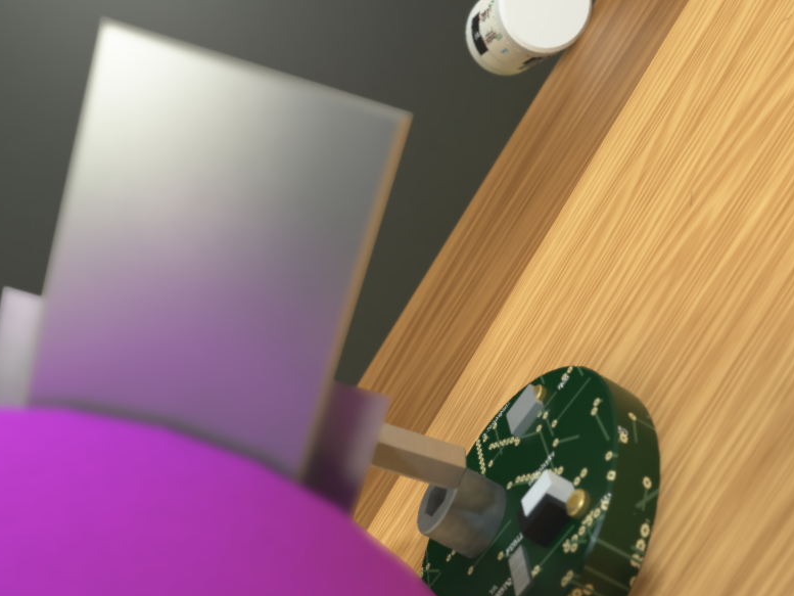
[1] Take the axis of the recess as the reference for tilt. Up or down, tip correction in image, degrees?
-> Down 10.4°

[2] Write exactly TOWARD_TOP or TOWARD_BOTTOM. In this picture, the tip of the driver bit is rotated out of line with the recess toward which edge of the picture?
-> TOWARD_TOP

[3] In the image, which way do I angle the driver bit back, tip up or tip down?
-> Tip down

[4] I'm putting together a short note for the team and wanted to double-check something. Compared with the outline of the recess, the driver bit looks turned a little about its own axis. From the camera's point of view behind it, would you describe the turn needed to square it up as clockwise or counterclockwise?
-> Clockwise

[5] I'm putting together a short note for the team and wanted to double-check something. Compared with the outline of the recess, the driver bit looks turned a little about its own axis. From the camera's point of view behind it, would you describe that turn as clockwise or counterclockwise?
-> Counterclockwise

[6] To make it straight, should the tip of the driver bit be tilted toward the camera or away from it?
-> The tip should be tilted 5.3° toward the camera.

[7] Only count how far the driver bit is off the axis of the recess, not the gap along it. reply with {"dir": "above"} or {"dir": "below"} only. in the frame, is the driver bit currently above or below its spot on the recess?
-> {"dir": "above"}

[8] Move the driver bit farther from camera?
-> Yes

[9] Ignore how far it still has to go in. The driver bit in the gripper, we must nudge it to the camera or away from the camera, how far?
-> Away from the camera, 18.5 mm.

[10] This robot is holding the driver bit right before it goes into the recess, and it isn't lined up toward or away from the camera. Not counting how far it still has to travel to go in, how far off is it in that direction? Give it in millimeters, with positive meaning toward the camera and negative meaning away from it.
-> +18.5 mm
